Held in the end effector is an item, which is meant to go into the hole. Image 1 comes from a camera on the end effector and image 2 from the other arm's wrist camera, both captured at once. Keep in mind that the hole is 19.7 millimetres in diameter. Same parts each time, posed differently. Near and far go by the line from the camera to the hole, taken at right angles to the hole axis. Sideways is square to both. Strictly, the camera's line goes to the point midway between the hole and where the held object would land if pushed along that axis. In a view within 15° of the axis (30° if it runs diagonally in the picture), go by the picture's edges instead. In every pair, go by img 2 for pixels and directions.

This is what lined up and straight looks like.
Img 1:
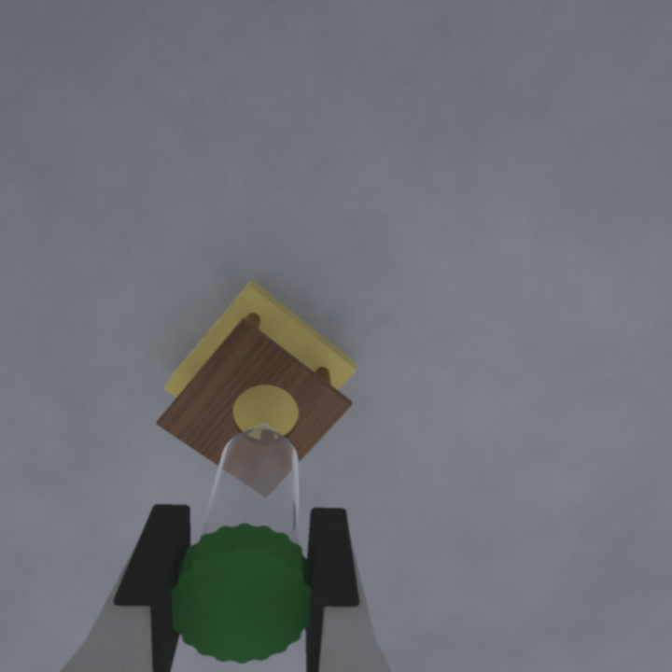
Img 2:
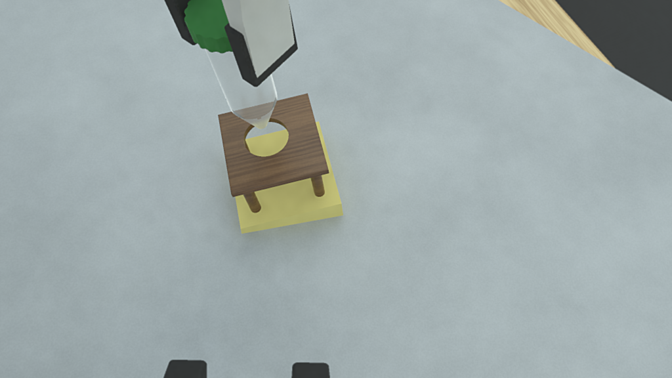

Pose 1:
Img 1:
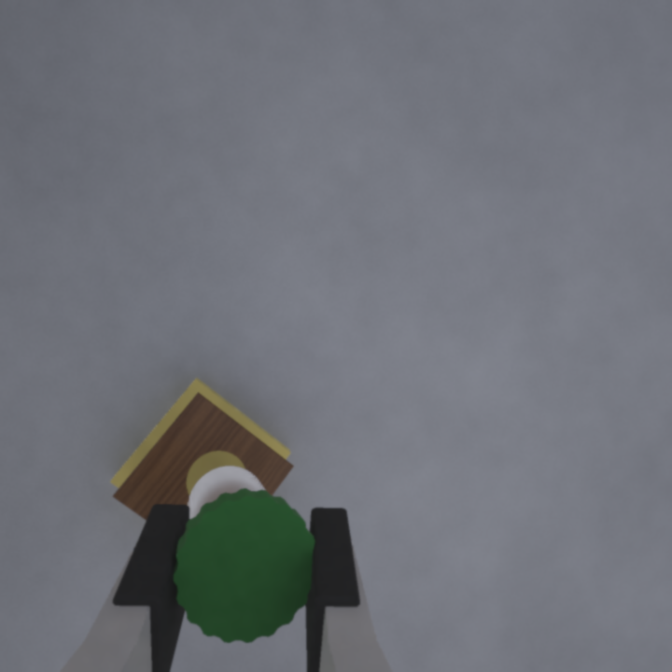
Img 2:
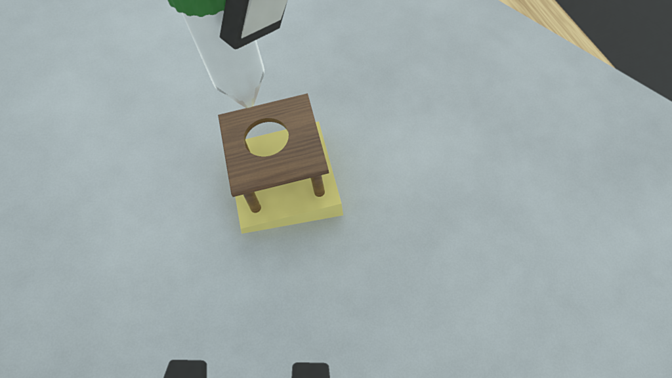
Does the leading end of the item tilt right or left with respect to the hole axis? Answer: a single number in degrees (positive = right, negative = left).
0
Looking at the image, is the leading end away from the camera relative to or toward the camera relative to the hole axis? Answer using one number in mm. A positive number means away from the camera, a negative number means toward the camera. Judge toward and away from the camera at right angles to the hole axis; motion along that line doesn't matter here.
-1.4
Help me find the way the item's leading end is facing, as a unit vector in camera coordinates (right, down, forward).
[0.07, 0.46, 0.88]

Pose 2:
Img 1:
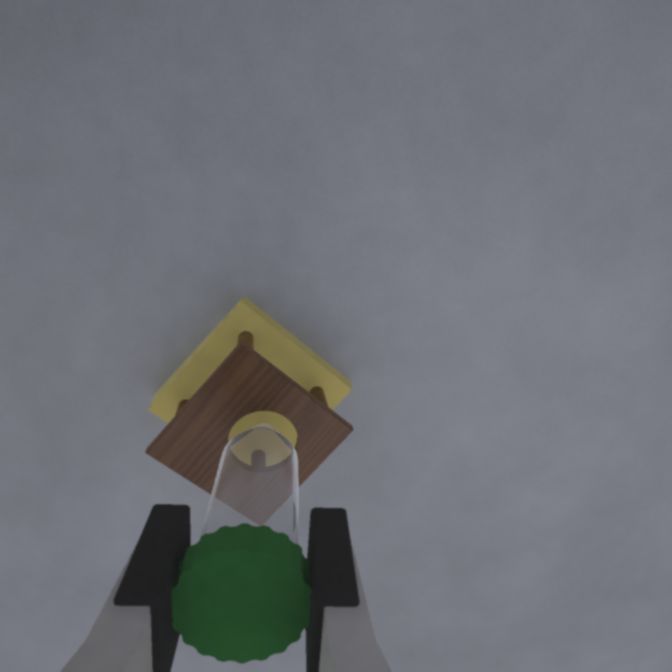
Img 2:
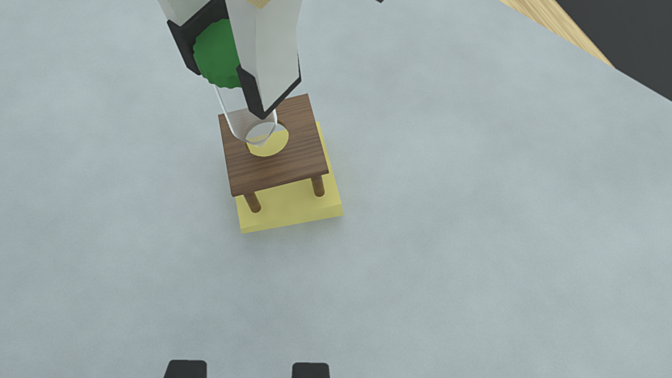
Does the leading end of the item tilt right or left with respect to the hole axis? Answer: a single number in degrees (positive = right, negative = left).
-2
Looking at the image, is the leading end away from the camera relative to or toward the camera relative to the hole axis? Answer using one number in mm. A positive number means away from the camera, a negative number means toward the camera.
-2.0
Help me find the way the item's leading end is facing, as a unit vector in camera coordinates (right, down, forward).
[0.02, 0.41, 0.91]

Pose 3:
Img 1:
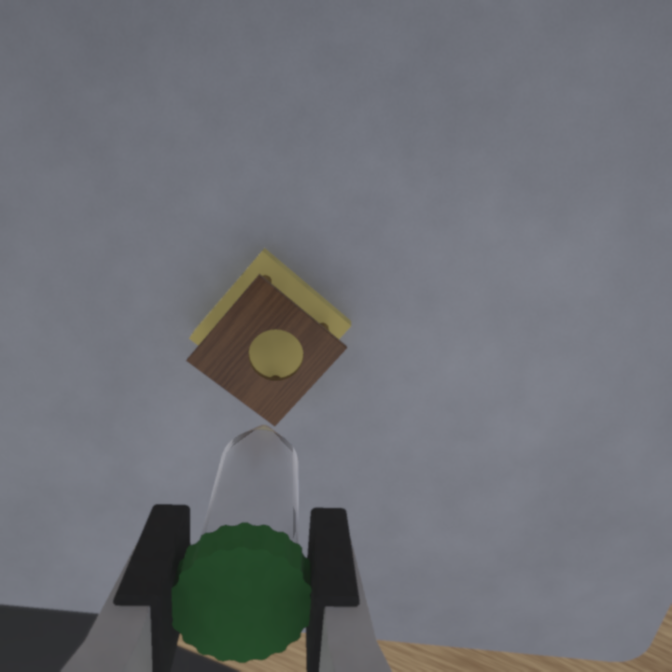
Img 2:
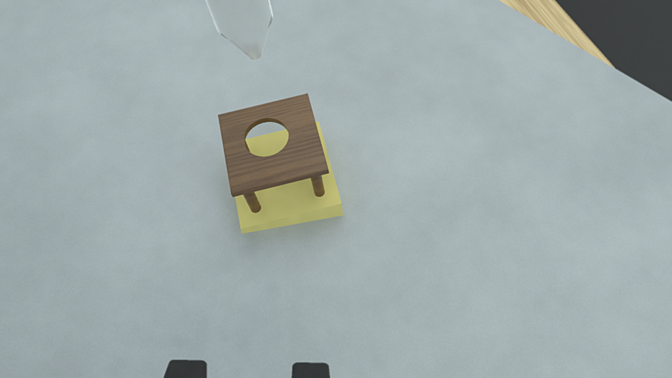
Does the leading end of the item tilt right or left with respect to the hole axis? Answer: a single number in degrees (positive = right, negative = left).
0
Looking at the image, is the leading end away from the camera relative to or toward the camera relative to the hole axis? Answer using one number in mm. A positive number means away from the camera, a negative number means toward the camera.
2.0
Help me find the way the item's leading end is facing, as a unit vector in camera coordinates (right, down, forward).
[0.08, 0.46, 0.89]

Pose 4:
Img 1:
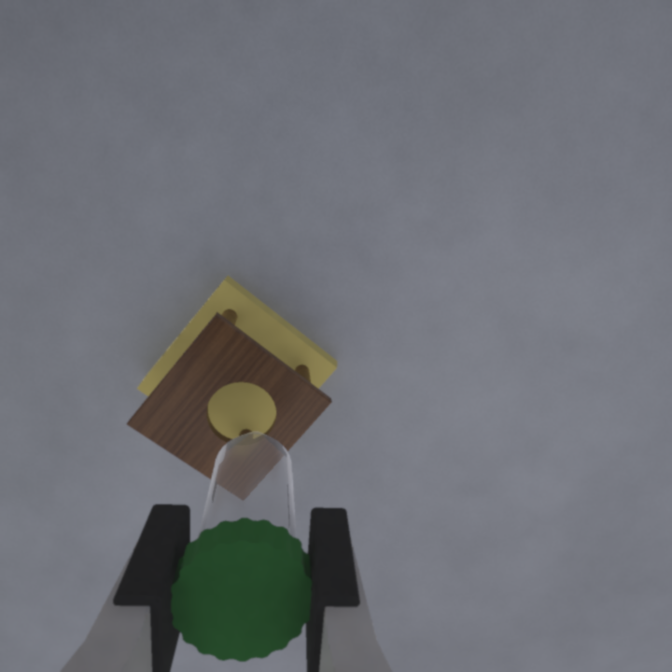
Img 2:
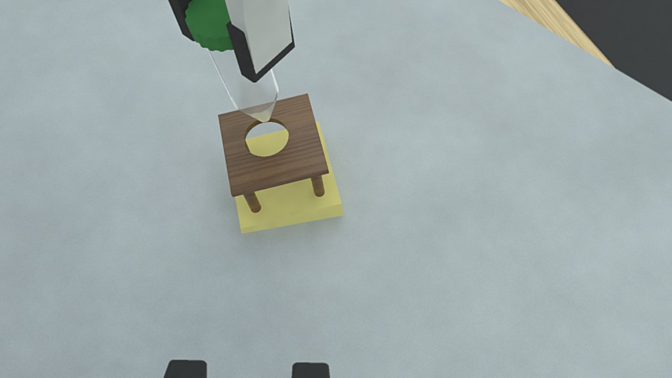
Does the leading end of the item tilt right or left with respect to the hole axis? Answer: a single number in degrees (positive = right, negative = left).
2
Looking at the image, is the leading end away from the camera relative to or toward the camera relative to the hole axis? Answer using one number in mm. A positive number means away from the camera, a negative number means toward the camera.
6.4
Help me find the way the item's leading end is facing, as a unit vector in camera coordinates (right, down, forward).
[0.11, 0.44, 0.89]

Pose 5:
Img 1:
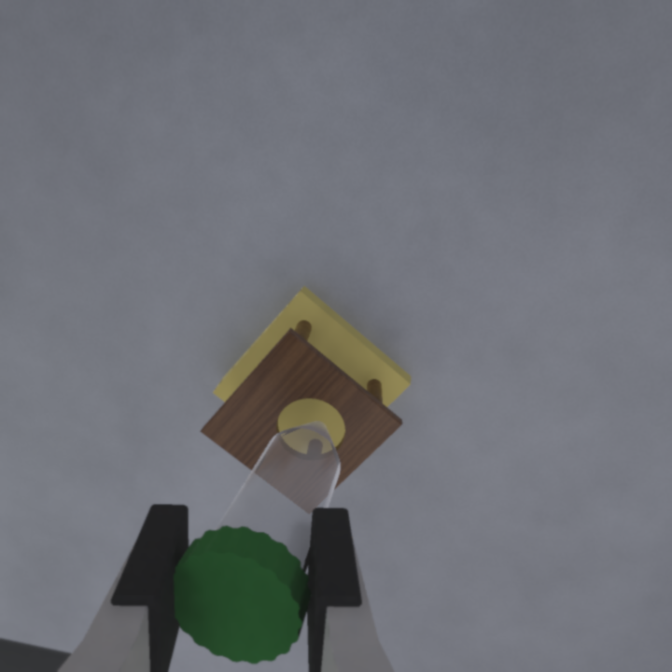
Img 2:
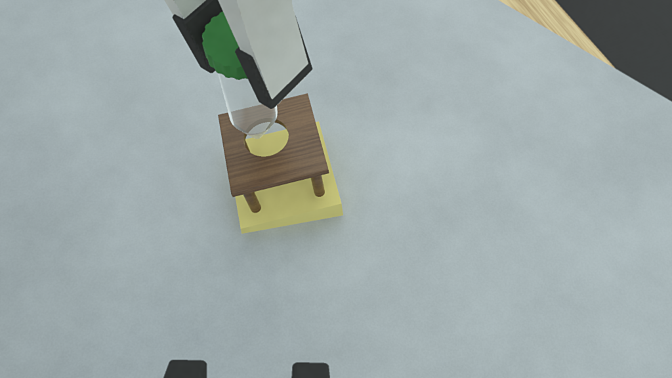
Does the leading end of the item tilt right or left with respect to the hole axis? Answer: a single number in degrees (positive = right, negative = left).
-5
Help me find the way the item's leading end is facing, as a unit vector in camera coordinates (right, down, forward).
[-0.05, 0.40, 0.91]
